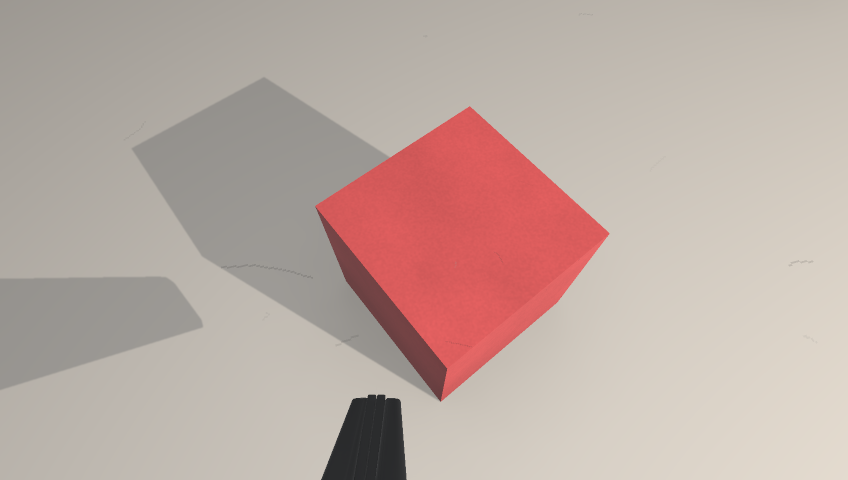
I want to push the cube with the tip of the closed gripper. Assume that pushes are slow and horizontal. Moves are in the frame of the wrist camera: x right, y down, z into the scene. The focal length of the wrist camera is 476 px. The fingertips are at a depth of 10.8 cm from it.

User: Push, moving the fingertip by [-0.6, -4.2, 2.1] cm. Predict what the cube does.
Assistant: It slides, and turns clockwise by about 20° (seen from above).
